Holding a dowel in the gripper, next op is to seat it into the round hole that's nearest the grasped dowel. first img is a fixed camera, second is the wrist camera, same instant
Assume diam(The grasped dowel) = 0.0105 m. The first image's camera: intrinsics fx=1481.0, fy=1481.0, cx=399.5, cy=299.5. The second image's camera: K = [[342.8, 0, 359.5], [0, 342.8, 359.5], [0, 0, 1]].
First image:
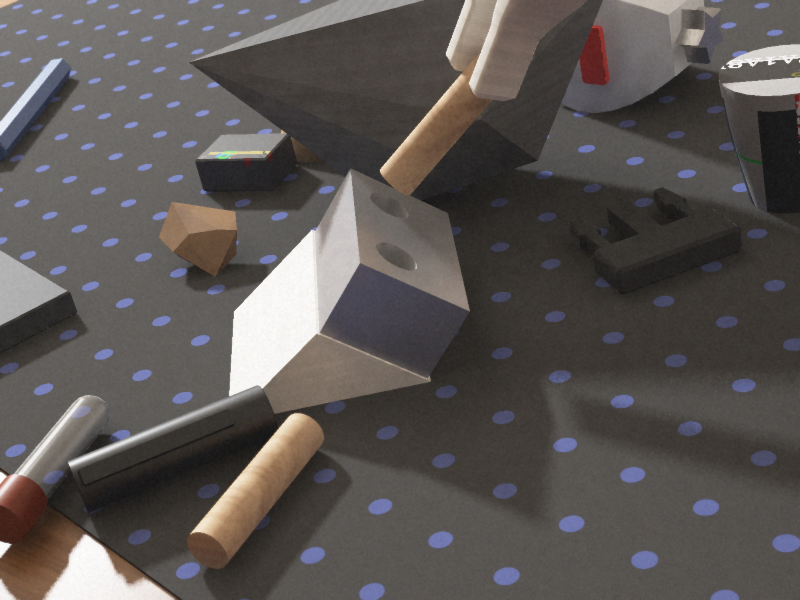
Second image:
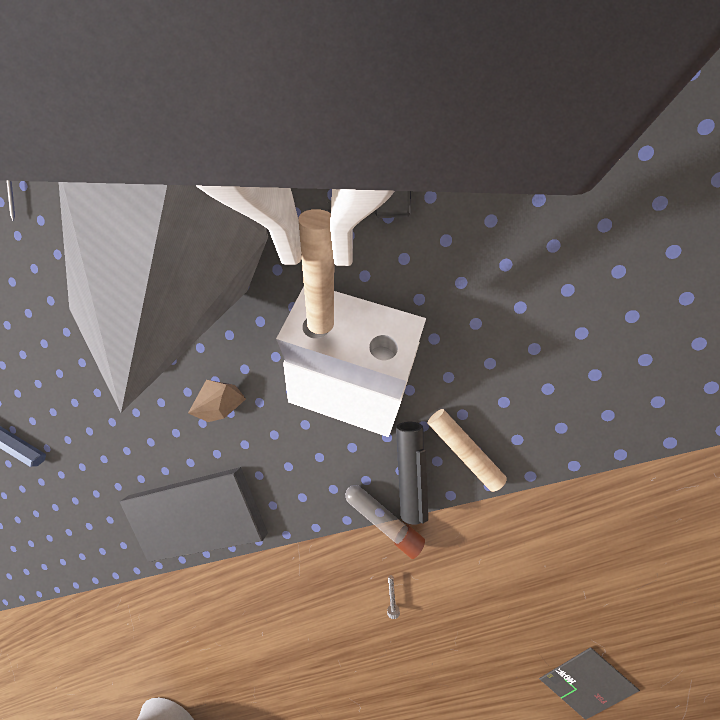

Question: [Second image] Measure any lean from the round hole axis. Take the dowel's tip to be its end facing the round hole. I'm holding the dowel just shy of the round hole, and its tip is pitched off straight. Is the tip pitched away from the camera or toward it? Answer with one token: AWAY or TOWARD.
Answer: TOWARD
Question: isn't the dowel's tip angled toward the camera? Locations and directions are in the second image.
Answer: yes
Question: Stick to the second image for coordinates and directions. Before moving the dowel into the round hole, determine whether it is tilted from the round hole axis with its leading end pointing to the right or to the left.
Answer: left
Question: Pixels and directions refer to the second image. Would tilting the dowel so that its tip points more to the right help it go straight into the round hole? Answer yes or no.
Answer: yes
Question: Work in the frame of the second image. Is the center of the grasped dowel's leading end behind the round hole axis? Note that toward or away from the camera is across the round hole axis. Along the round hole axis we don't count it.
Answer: no
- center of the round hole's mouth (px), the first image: (389, 205)
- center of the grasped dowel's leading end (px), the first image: (395, 181)
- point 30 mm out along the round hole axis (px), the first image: (442, 113)
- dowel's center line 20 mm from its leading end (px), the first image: (443, 126)
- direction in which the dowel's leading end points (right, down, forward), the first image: [-0.63, 0.70, 0.33]
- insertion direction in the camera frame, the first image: [-0.47, 0.78, 0.40]
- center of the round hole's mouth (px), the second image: (316, 326)
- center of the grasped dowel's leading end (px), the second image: (320, 324)
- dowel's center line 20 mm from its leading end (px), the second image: (319, 285)
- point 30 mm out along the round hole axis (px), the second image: (307, 280)
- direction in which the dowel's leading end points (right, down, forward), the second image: [-0.07, 0.59, 0.80]
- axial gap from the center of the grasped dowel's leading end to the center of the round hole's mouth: 0.0084 m
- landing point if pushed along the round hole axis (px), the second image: (322, 334)
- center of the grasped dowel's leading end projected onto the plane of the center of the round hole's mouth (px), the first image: (380, 207)
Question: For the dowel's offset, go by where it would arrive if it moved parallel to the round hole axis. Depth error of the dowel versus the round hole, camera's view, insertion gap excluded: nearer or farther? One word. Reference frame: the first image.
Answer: nearer
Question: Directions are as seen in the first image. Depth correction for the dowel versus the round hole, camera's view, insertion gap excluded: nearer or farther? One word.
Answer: farther
